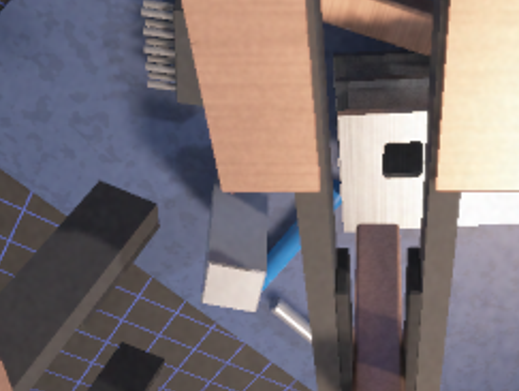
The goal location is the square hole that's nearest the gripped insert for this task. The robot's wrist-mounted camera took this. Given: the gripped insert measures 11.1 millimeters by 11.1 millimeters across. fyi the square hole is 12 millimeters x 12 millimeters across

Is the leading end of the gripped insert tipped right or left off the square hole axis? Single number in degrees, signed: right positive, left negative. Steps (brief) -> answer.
Leading end at (377, 241)
30 mm back along its center line: (378, 324)
If it were straight, that would be at (387, 325)
The difference has a component of 9.2 px left
At about 4.25 px/mm, that's 9.2 / 4.25 = 2.2 mm
Its tail end leans asin(2.2 / 30) = 4° that way, so its leading end points right
Answer: +4
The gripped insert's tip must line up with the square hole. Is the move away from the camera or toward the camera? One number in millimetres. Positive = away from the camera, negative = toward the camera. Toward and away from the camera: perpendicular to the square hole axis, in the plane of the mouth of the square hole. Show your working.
Leading end at (377, 241), square hole at (403, 160)
Gap along the axis ≈ 36.8 mm
Pushed straight in, it lands at (368, 157)
Its miss has a component of 8.4 px toward the camera
Scale that way ≈ 3.03 px/mm
Offset = 8.4 / 3.03 = 2.8 mm
Answer: +2.8
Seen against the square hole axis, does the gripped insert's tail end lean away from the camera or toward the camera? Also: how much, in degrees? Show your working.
Leading end at (377, 241)
30 mm back along its center line: (378, 324)
If it were straight, that would be at (387, 325)
The difference has a component of 1.6 px toward the camera
At about 2.96 px/mm, that's 1.6 / 2.96 = 0.5 mm
Its tail end leans asin(0.5 / 30) = 1° that way, so its leading end points away from the camera
Answer: Toward, 1°
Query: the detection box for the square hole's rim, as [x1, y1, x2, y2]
[382, 140, 424, 179]
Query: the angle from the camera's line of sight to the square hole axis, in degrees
34°
